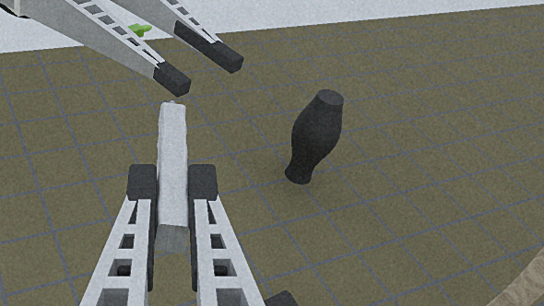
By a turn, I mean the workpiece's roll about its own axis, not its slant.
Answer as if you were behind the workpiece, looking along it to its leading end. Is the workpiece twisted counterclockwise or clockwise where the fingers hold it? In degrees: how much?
Clockwise, 8.3°
